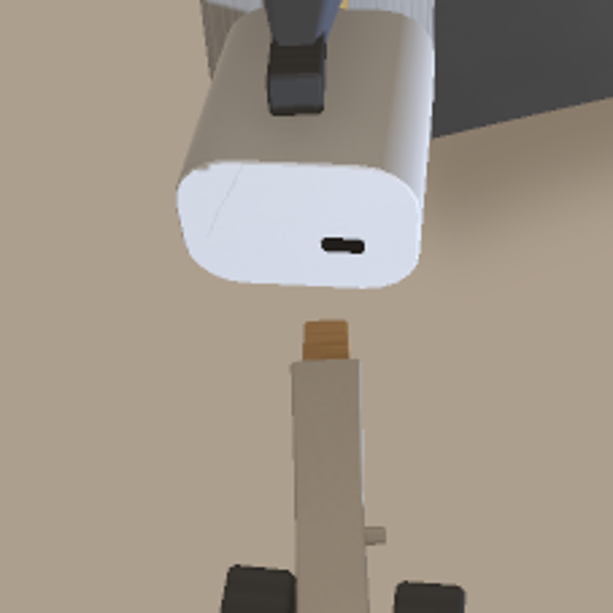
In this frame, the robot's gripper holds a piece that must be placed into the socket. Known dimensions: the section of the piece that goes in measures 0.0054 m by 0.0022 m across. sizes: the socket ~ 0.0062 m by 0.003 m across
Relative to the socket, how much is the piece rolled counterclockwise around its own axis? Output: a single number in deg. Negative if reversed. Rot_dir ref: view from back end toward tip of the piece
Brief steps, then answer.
Across its tip, its midline runs from x=303, y=327 to x=348, y=325
Matched to the socket, that would run from x=303, y=327 to x=348, y=325
So it's rolled about 0°
Final answer: 0

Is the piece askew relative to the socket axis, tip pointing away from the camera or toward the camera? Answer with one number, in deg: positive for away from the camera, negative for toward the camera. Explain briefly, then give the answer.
Tip at x=325, y=326
30 mm back along its center line: x=330, y=530
If it were straight, that would be at x=294, y=551
The difference has a component of 20.2 px toward the camera
At about 4.23 px/mm, that's 20.2 / 4.23 = 4.8 mm
Its back end leans asin(4.8 / 30) = 9° that way, so its tip points away from the camera
Final answer: 9

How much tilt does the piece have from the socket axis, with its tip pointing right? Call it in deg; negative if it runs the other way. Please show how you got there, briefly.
Tip at x=325, y=326
30 mm back along its center line: x=330, y=530
If it were straight, that would be at x=294, y=551
The difference has a component of 32.2 px right
At about 9.73 px/mm, that's 32.2 / 9.73 = 3.3 mm
Its back end leans asin(3.3 / 30) = 6° that way, so its tip points left
Final answer: -6

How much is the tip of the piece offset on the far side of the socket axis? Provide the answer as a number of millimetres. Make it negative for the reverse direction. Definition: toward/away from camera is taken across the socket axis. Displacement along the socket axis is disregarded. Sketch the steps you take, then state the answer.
Tip at x=325, y=326, socket at x=342, y=245
Gap along the axis ≈ 19.9 mm
Pushed straight in, it lands at x=343, y=210
Its miss has a component of 35.2 px toward the camera
Scale that way ≈ 5.07 px/mm
Offset = 35.2 / 5.07 = 6.9 mm
Final answer: -6.9
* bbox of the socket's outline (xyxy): [320, 237, 365, 253]
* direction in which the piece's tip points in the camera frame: [-0.11, -0.71, 0.69]
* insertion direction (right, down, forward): [0.03, -0.80, 0.60]
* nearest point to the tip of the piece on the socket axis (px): x=325, y=360
